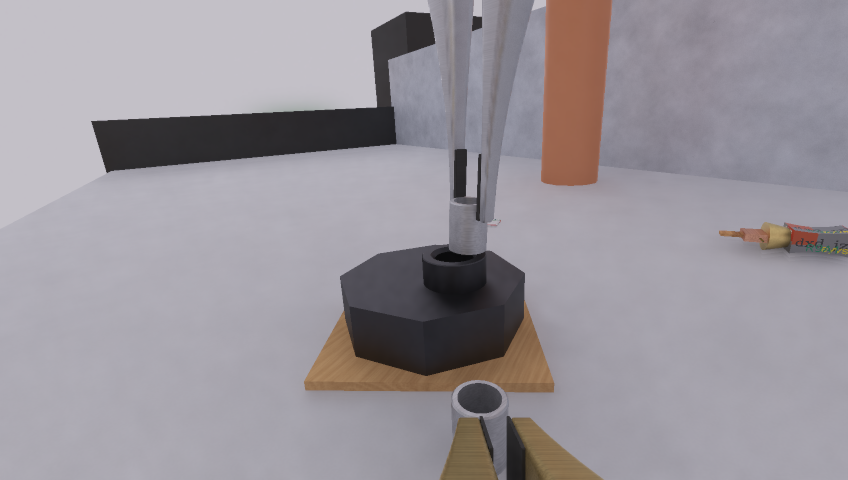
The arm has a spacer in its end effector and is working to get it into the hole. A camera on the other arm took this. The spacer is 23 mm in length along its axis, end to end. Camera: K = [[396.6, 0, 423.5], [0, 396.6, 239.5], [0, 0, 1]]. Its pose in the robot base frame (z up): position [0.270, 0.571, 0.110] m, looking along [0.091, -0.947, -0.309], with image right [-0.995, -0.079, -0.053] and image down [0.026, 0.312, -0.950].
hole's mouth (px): (453, 253)
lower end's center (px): (467, 248)
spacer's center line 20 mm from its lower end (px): (468, 207)
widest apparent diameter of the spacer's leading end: 38 px
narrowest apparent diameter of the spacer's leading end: 13 px
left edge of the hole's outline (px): (434, 254)
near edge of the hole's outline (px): (453, 260)
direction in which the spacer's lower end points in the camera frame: [0.01, 0.95, 0.32]
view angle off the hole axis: 70°
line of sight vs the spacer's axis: 70°
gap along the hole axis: 2.0 mm
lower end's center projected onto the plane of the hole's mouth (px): (467, 252)

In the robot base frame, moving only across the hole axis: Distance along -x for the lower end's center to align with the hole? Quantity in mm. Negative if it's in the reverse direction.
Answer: -6.6

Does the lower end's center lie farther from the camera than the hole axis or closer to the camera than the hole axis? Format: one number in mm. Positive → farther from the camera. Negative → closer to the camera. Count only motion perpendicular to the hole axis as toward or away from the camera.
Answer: 1.9

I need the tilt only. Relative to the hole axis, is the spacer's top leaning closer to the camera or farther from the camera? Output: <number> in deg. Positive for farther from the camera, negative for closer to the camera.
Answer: -1

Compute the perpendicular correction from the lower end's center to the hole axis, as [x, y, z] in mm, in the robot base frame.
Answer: [6.6, 1.9, 0.0]

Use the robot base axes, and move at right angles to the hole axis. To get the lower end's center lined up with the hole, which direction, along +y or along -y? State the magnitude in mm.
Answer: +y, 1.9 mm

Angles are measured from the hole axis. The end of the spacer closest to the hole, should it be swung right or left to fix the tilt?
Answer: It should be swung right.

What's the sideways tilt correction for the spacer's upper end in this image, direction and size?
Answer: Left, 3°

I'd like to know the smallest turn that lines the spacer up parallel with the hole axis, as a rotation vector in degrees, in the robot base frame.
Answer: [1, 3, 0]

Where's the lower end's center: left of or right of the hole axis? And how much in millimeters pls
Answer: right, 6.6 mm

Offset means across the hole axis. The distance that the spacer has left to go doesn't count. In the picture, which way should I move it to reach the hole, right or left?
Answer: left
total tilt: 3°
